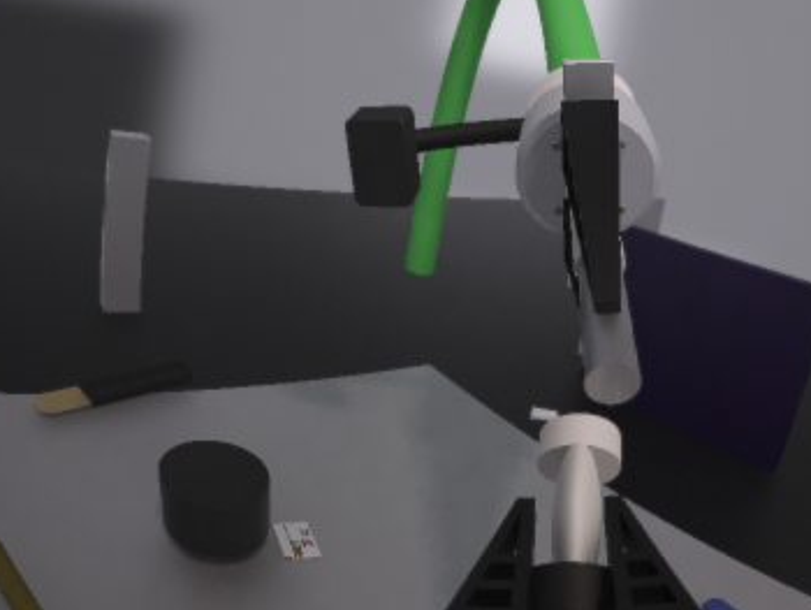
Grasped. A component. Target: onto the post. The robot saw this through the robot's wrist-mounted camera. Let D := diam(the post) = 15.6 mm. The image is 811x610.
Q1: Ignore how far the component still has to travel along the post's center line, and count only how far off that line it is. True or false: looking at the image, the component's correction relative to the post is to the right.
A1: True
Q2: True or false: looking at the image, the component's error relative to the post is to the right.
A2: False
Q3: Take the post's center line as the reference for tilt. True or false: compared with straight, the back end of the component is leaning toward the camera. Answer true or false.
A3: false
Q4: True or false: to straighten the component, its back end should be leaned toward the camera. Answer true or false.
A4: true
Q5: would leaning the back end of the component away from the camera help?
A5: no
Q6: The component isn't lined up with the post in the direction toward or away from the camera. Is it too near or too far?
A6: Too far
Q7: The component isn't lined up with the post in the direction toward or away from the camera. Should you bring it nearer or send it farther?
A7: Nearer
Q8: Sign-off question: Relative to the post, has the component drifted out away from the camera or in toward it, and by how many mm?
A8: Out away from the camera, 18.4 mm
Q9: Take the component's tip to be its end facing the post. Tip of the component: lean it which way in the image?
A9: Left
